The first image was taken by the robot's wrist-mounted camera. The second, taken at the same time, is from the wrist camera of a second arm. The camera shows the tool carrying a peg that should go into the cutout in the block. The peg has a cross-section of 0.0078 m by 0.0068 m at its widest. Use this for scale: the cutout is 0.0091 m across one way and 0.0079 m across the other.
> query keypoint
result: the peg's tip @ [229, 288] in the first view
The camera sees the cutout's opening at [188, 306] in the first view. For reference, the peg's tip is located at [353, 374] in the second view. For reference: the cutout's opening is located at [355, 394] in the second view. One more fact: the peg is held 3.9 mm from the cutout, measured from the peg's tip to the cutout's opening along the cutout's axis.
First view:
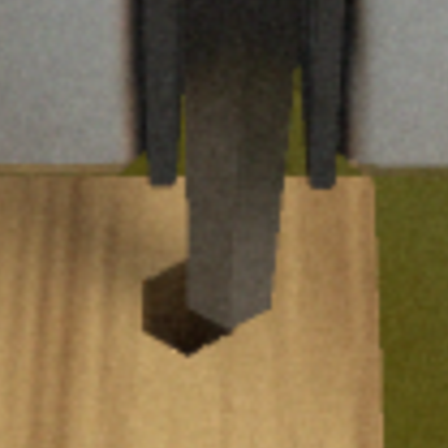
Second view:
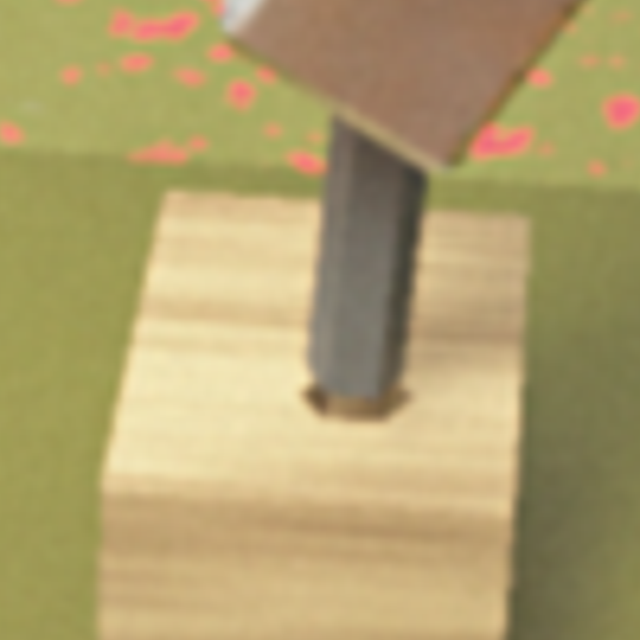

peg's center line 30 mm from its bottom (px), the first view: [239, 67]
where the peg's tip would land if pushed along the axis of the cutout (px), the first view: [229, 307]

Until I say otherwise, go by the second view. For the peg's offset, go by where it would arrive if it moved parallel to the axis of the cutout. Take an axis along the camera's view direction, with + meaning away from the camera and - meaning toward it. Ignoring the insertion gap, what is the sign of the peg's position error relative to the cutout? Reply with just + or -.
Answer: -

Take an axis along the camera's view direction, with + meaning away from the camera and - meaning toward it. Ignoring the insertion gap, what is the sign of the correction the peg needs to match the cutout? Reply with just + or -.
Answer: +
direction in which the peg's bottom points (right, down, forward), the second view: [-0.09, 0.85, 0.52]
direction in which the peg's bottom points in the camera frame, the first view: [-0.03, 0.42, 0.91]
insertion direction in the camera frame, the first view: [-0.01, 0.37, 0.93]
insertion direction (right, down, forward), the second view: [-0.03, 0.87, 0.50]

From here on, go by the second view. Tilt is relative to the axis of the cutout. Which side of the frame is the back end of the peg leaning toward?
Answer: Right
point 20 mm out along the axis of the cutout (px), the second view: [366, 168]
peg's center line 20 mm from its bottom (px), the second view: [380, 149]
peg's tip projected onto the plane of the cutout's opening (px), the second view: [351, 417]
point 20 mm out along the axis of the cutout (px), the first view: [179, 195]

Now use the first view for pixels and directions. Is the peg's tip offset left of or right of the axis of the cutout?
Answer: right

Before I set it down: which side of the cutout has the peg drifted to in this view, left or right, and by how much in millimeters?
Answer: Right, 3.5 millimeters
